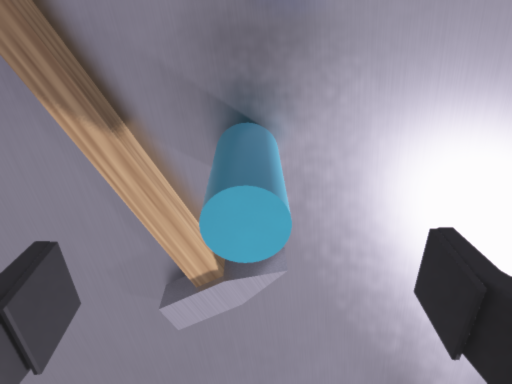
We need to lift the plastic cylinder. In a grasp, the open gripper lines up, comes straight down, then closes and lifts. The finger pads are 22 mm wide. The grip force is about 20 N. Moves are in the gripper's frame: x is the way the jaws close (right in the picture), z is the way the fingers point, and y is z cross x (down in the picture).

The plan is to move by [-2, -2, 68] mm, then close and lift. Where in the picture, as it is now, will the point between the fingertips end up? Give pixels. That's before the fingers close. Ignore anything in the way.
[242, 160]

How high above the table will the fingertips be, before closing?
67 mm

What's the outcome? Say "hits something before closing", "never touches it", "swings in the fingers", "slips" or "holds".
slips

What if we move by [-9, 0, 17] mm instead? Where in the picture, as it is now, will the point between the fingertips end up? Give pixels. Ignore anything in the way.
[216, 232]

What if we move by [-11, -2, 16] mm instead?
[211, 228]

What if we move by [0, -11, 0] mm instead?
[243, 234]

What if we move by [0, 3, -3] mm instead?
[245, 283]
